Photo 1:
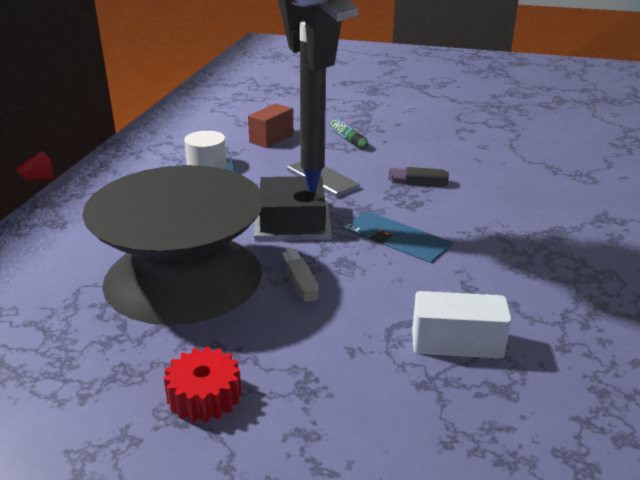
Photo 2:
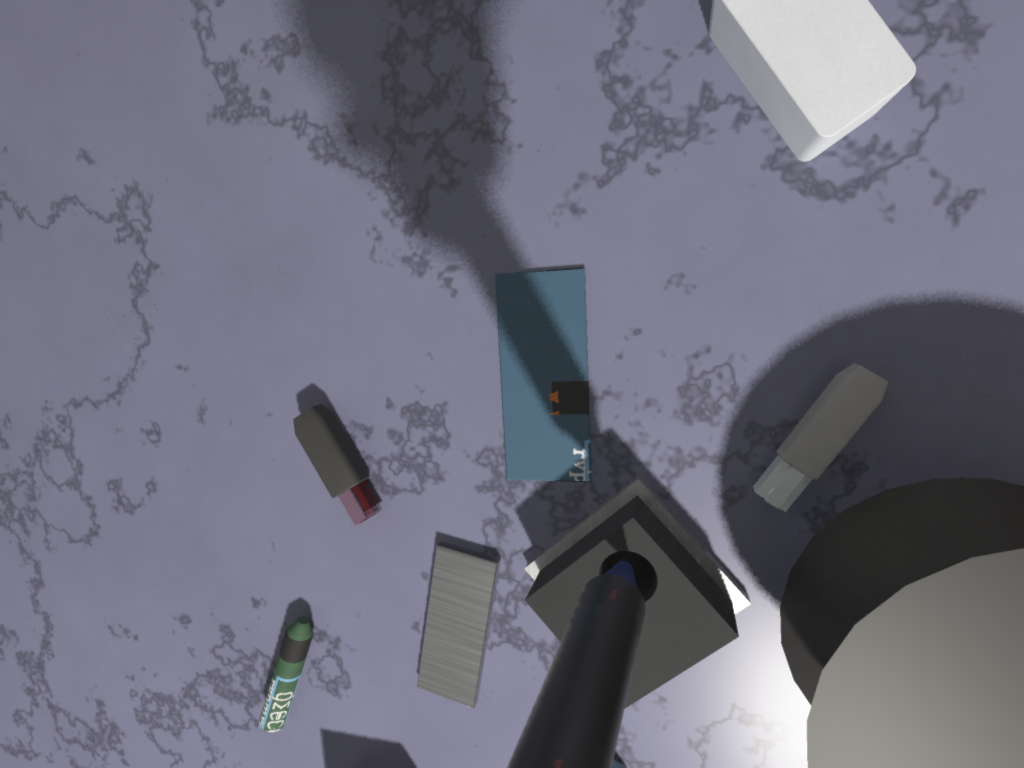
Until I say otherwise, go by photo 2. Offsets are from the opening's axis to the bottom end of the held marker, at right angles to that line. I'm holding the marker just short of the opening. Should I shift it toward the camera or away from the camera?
I should shift it away from the camera.

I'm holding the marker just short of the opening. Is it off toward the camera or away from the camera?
It's off toward the camera.

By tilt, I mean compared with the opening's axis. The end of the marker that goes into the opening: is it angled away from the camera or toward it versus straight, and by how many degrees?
Toward the camera, 3°

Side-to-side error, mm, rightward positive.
-1.3 mm

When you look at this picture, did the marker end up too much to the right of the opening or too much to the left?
left

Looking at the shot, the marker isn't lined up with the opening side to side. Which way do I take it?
Right

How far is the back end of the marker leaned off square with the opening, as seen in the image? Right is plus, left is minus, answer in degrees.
-4°
